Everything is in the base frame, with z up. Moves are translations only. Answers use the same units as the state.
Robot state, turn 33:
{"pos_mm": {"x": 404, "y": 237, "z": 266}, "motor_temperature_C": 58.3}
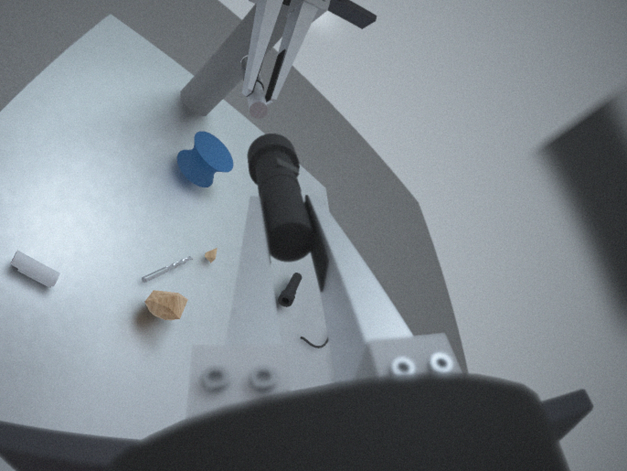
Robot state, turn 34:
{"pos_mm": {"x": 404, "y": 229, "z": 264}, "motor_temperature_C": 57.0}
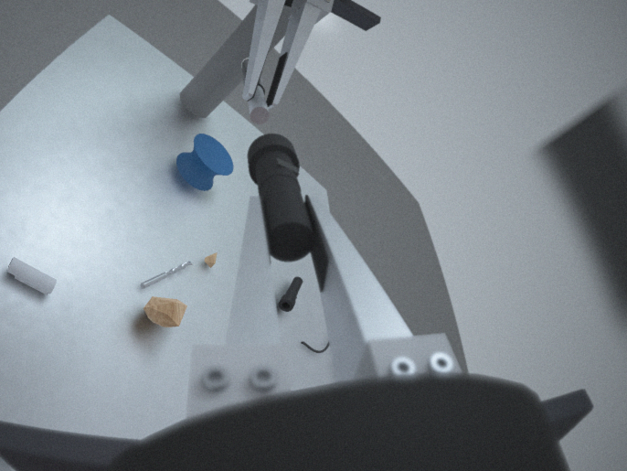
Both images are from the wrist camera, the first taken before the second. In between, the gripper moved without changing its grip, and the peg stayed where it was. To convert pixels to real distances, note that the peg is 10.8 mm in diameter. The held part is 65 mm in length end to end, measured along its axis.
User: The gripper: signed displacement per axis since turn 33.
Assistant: {"x": 0, "y": -8, "z": -2}
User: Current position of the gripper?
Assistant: {"x": 404, "y": 229, "z": 264}
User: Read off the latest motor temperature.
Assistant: 57.0 C
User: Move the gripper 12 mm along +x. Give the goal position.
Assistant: {"x": 416, "y": 229, "z": 264}
